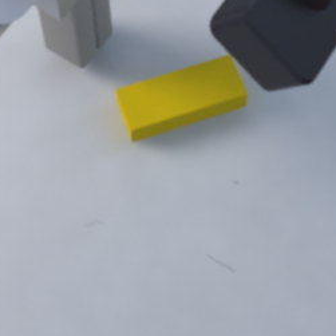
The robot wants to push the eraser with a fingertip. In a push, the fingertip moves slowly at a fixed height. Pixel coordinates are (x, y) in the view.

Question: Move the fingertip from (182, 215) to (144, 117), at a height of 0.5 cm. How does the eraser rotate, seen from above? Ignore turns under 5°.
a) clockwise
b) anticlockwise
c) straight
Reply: a
